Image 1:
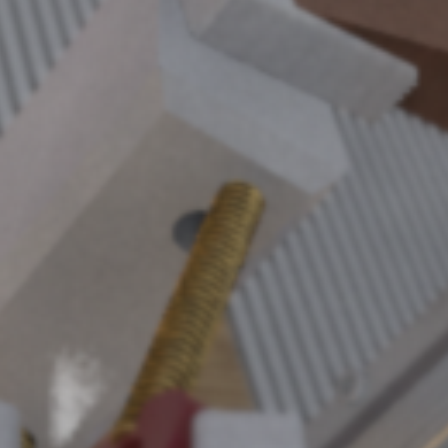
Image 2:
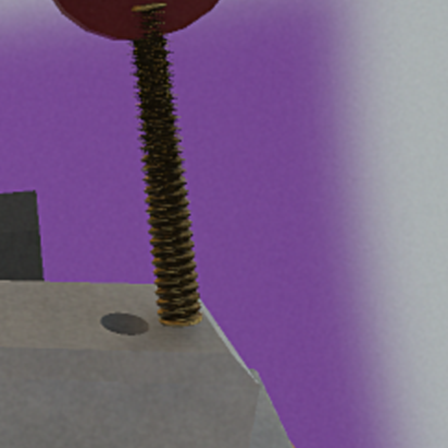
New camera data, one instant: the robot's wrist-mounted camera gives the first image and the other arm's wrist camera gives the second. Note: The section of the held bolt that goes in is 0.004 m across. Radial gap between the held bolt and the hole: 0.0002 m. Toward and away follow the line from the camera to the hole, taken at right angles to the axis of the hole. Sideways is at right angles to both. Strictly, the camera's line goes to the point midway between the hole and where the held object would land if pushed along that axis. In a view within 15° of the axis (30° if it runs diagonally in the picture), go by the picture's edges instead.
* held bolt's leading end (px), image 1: (241, 199)
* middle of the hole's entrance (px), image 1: (199, 232)
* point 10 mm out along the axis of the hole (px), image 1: (203, 312)
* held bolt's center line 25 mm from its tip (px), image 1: (154, 408)
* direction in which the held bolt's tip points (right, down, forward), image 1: [0.35, -0.52, 0.78]
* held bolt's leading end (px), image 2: (180, 321)
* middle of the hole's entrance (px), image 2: (124, 323)
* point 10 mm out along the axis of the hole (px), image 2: (135, 224)
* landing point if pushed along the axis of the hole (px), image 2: (179, 327)
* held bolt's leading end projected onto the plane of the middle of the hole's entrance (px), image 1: (240, 194)
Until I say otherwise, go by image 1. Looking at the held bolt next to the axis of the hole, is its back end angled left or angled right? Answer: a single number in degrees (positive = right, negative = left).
-16
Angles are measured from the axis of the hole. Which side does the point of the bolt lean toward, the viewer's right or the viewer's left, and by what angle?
The viewer's right, 16°
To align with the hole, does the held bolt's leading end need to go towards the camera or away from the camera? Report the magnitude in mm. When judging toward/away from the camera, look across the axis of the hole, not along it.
away, 3.5 mm
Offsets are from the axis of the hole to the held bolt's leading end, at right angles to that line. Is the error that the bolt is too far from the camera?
No
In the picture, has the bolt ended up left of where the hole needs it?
No
